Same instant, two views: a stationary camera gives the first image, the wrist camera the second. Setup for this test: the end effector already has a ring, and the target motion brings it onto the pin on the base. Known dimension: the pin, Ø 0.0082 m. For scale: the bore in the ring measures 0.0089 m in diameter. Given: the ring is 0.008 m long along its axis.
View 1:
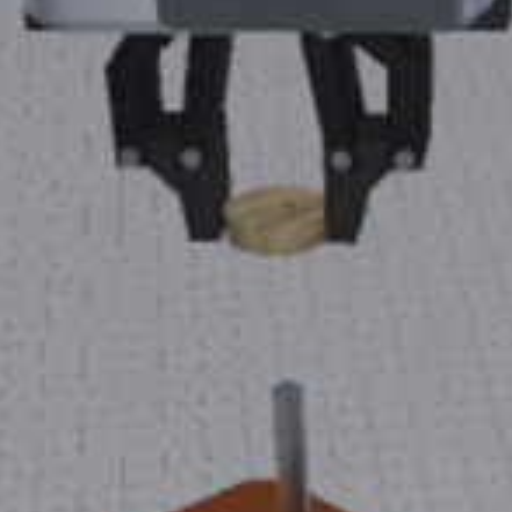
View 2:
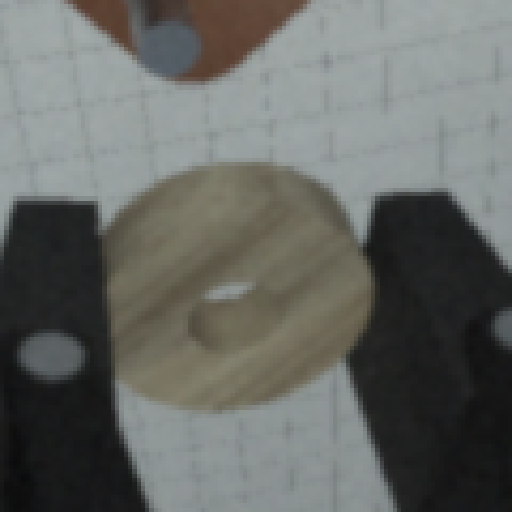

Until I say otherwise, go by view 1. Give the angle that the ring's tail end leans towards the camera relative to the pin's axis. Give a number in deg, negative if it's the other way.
0.0
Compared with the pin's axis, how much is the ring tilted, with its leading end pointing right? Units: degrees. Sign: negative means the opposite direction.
-0.3
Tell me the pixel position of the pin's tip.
[287, 388]
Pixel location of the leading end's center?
[279, 234]
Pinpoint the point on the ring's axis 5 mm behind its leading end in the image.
[278, 216]
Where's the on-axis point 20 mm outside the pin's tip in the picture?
[283, 317]
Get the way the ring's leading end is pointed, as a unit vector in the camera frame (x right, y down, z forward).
[0.06, 0.83, 0.55]
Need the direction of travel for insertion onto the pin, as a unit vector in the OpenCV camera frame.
[0.06, 0.83, 0.55]
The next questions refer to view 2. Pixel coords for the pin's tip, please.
[168, 49]
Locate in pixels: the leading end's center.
[223, 266]
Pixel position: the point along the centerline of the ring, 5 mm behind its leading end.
[231, 300]
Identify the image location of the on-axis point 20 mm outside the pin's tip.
[191, 137]
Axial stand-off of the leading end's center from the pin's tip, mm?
42.2 mm
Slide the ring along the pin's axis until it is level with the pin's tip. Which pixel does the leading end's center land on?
[169, 51]
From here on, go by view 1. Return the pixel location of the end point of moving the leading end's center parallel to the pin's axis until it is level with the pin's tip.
[287, 388]
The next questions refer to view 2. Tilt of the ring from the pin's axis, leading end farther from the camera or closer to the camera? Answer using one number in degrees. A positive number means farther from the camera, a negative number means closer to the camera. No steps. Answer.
+0.1
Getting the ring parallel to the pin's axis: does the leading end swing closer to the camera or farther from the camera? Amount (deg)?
Closer, 0.1°
